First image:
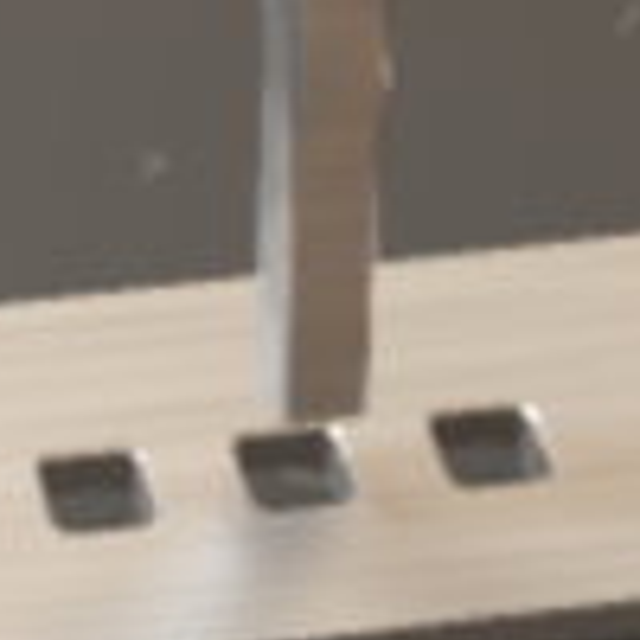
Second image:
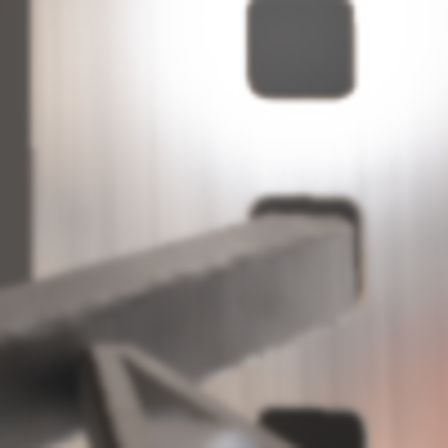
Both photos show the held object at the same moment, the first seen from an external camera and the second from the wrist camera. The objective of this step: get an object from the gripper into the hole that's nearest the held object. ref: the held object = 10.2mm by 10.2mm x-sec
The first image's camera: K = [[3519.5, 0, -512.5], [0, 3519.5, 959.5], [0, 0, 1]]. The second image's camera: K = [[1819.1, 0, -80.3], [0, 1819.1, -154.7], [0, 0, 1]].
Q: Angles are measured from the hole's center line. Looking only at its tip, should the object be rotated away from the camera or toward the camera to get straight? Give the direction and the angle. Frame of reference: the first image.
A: Away from the camera, 19°

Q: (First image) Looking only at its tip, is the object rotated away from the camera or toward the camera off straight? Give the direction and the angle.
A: Toward the camera, 19°

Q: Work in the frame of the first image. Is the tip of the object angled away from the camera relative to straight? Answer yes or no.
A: no

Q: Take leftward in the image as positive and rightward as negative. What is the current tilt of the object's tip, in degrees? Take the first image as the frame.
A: -10°

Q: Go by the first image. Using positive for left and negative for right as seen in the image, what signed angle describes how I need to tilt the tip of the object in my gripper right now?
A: 10°

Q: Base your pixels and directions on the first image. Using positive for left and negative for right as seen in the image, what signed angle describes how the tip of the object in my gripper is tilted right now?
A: -10°
